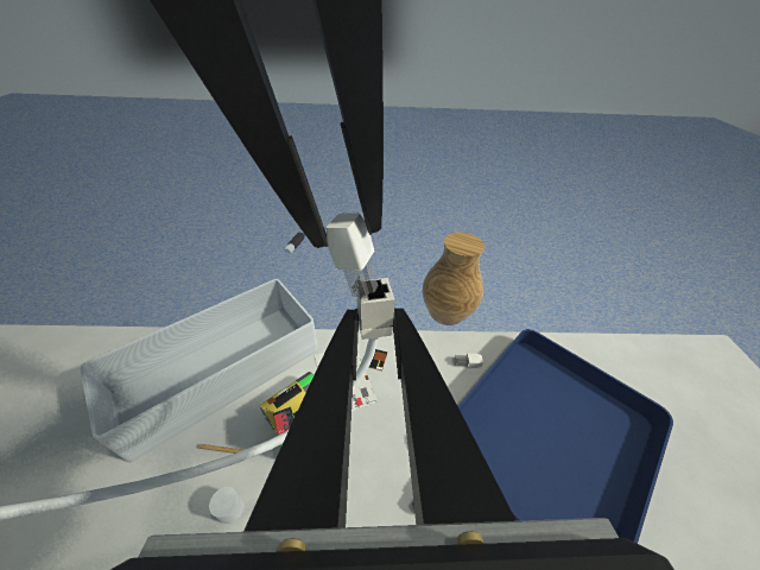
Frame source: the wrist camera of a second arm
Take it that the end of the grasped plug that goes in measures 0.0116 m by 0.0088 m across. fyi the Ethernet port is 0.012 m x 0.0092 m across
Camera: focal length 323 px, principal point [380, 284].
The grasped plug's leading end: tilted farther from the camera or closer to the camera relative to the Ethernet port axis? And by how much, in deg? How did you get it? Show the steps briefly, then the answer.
Leading end at [364, 288]
30 mm back along its center line: [345, 227]
If it were straight, that would be at [363, 227]
The difference has a component of 1.7 px farther from the camera
At about 1.34 px/mm, that's 1.7 / 1.34 = 1.3 mm
Its tail end leans asin(1.3 / 30) = 2° that way, so its leading end points closer to the camera
=> 2 deg closer
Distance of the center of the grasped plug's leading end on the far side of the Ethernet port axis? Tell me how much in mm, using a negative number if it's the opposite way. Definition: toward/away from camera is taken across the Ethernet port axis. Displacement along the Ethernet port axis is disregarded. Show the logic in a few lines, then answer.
Leading end at [364, 288], Ethernet port at [374, 289]
Gap along the axis ≈ 1.0 mm
Pushed straight in, it lands at [364, 290]
Its miss has a component of 1.2 px closer to the camera
Scale that way ≈ 1.49 px/mm
Offset = 1.2 / 1.49 = 0.8 mm
=> -0.8
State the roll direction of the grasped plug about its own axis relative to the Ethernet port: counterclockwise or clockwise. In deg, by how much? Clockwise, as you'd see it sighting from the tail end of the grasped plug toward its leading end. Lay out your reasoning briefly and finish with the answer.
Across its leading end, its midline runs from [355, 288] to [373, 289]
Matched to the Ethernet port, that would run from [354, 291] to [374, 286]
So it's rolled about 31° clockwise
=> 31 deg clockwise
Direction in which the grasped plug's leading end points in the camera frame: [0.21, 0.78, 0.59]
